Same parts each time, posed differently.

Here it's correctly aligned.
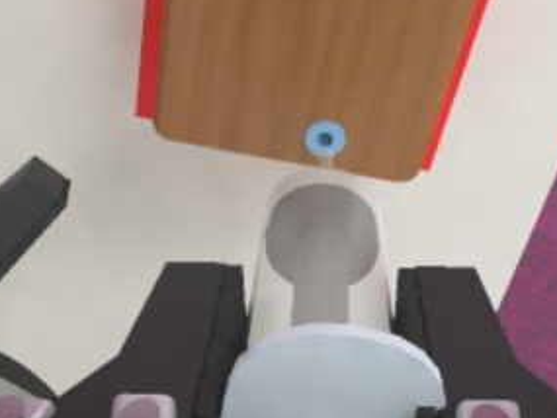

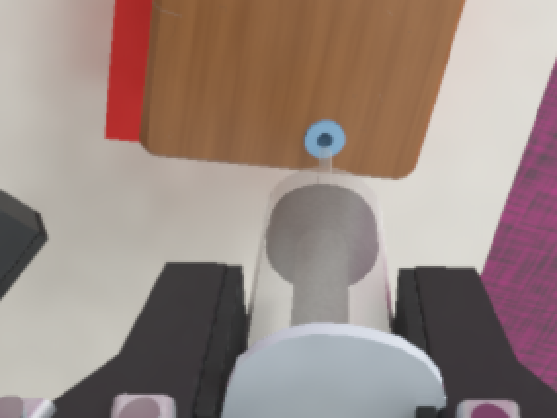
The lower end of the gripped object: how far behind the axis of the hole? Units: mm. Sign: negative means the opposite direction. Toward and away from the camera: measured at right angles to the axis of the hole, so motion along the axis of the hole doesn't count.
2
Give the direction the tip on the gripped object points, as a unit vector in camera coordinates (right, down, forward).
[0.01, -0.44, 0.90]

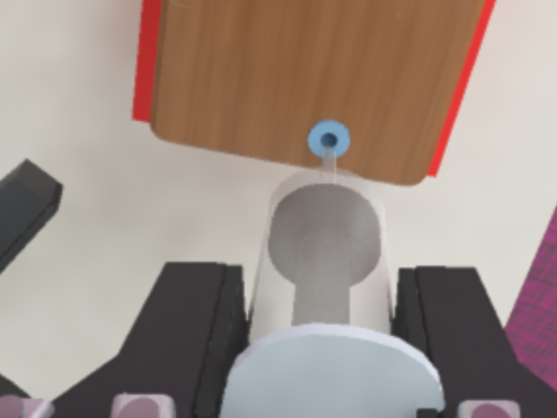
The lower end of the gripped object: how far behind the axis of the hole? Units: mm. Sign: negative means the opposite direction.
3
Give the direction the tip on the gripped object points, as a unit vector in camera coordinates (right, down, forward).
[0.03, -0.44, 0.90]

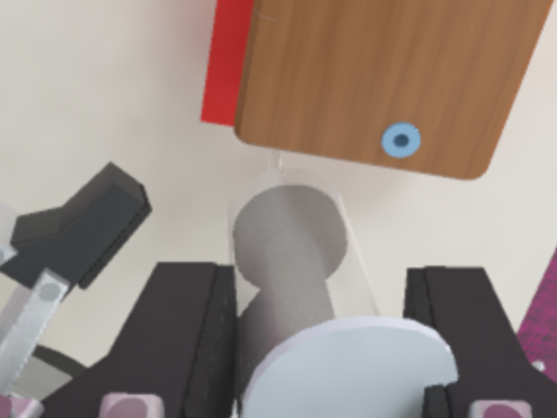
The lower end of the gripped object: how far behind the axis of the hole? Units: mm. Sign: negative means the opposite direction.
-6
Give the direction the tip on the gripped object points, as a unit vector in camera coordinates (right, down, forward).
[-0.19, -0.43, 0.88]

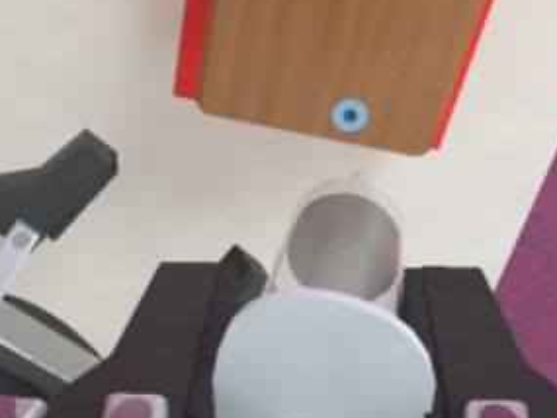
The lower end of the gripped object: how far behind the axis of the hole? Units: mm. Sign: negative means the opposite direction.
2
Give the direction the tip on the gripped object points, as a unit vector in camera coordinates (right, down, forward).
[0.14, -0.32, 0.94]
